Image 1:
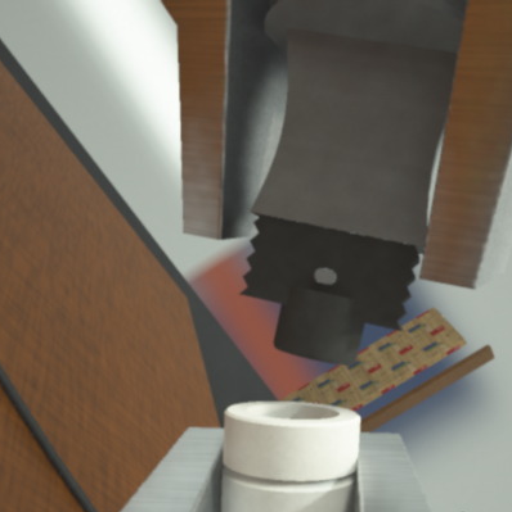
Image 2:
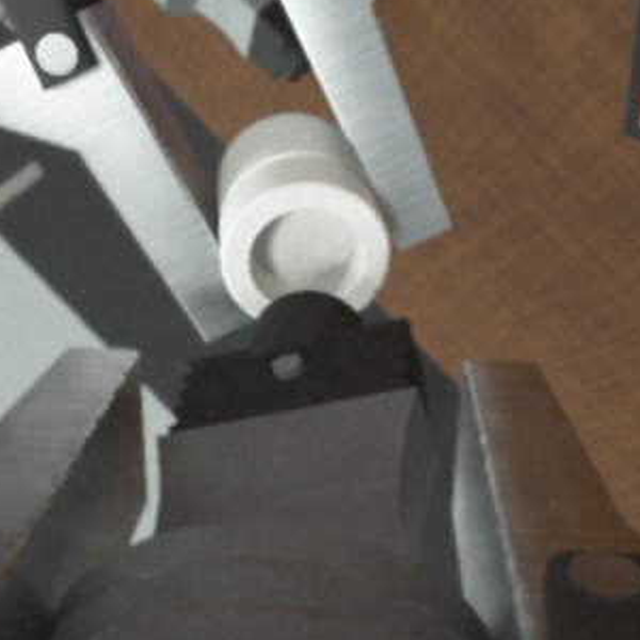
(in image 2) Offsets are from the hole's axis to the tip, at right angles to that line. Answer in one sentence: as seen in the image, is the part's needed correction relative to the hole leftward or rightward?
Its needed correction is rightward.

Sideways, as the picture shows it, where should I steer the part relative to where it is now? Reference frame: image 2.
Further right

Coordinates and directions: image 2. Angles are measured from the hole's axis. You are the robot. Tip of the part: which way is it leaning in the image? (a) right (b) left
a

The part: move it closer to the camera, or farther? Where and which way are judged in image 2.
Closer

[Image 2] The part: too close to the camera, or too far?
Too far
